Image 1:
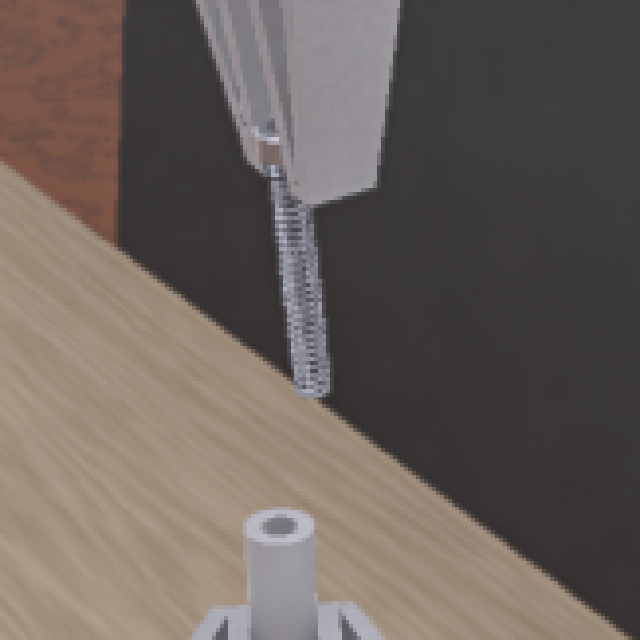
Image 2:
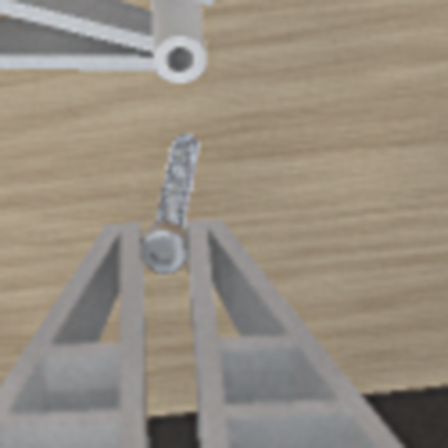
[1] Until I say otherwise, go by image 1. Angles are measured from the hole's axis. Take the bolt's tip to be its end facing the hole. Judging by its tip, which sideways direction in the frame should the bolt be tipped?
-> Left
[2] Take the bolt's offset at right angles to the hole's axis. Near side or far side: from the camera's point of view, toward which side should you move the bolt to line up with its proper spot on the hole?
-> Near side
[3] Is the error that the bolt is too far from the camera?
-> Yes
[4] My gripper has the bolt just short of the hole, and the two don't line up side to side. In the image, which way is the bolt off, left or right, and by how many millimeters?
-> Right, 3.3 mm
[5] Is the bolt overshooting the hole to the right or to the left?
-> right
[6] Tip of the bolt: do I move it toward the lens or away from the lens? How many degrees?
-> Toward the lens, 9.2°
